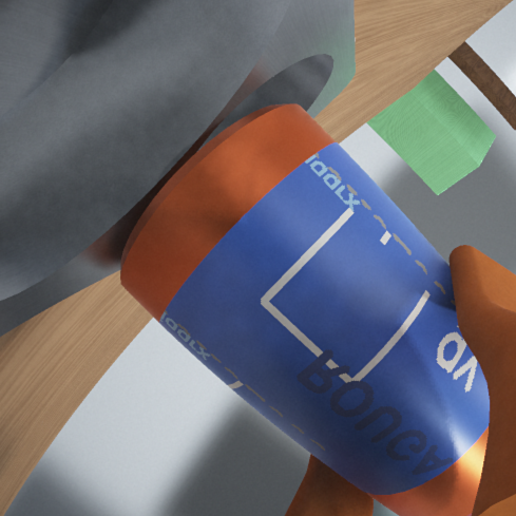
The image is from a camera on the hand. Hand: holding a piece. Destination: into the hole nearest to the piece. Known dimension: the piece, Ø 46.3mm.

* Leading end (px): [204, 189]
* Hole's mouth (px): [252, 141]
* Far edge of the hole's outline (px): [262, 160]
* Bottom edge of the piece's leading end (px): [134, 271]
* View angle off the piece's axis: 77°
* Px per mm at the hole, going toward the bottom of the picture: 4.8
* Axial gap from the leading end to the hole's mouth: 1.8 mm
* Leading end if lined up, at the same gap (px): [258, 147]
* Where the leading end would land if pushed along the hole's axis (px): [198, 183]
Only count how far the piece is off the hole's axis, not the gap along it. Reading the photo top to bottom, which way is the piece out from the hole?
Toward the bottom
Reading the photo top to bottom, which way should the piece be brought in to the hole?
Toward the top
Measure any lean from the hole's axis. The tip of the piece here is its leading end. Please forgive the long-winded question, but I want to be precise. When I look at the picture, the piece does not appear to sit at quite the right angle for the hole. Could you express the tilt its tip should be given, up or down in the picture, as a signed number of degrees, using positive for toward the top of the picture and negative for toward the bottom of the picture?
-2°
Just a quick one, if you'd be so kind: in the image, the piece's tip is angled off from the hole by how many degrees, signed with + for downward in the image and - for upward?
-2°
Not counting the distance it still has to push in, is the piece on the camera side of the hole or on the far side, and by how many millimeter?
On the camera side, 8.5 mm.
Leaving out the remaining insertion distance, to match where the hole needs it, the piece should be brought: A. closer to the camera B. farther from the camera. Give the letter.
B
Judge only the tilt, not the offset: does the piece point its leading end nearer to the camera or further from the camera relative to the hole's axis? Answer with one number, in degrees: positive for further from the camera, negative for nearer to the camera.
-1
